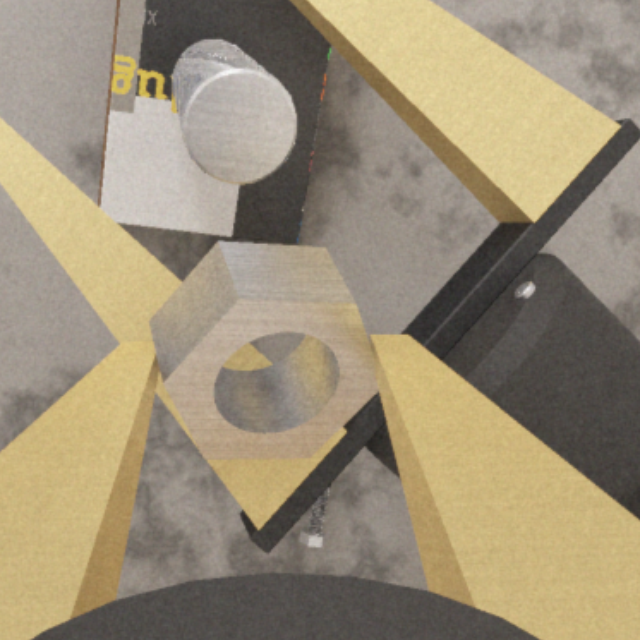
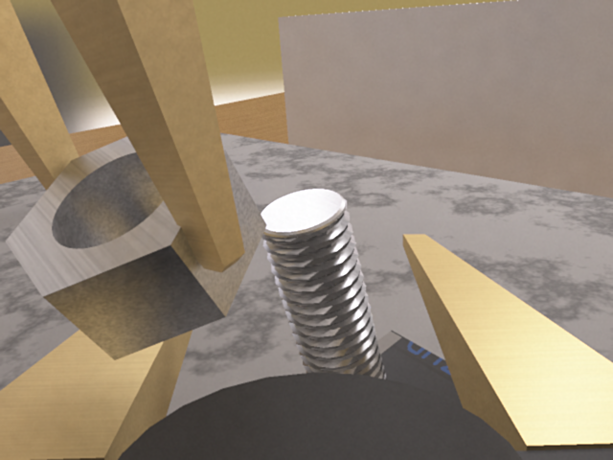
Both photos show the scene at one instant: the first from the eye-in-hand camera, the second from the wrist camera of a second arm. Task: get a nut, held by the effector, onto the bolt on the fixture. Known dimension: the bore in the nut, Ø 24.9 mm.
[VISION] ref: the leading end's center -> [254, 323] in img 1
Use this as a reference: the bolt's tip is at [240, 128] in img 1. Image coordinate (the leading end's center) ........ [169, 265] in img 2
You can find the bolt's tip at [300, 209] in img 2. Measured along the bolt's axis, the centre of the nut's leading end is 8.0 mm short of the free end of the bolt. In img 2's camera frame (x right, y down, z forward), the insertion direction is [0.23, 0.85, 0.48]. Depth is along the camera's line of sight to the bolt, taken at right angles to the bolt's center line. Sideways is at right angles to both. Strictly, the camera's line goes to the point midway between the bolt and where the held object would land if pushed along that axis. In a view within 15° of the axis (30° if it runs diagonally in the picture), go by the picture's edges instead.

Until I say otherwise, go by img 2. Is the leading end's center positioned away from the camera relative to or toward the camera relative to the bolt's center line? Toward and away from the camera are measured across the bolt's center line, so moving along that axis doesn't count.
Toward
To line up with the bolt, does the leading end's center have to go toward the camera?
No
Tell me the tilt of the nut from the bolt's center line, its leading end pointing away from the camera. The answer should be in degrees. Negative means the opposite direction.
14
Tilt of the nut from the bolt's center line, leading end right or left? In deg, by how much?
Right, 9°
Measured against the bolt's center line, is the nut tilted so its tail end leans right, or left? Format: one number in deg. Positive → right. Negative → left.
-9
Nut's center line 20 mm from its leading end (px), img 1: [276, 383]
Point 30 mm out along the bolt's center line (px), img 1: [256, 155]
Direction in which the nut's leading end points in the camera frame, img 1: [-0.23, -0.58, 0.78]
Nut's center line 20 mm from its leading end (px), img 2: [114, 197]
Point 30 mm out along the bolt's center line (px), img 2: [268, 95]
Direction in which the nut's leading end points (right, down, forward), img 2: [0.32, 0.66, 0.68]
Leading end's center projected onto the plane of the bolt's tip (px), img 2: [182, 296]
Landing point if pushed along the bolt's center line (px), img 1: [250, 310]
